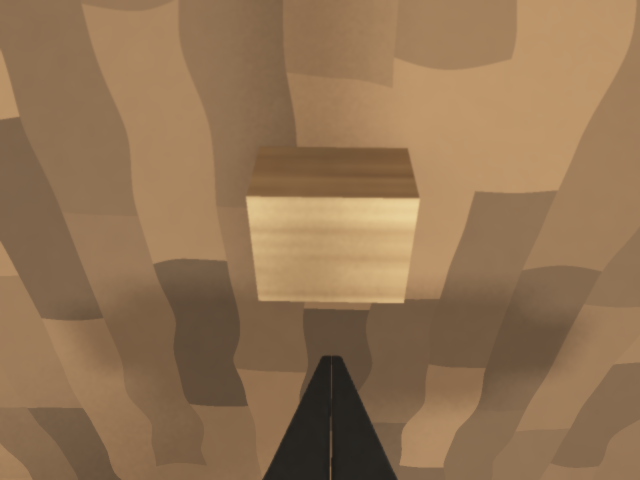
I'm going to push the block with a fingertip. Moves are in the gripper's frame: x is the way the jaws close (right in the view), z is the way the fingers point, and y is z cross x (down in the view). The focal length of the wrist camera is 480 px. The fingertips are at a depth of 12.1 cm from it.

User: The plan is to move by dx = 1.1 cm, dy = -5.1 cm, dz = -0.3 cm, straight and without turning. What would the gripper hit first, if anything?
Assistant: The block

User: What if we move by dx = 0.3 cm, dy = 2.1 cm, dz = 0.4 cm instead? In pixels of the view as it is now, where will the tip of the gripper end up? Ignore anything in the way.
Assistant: [343, 397]

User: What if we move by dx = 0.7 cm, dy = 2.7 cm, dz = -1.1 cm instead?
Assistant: [355, 459]
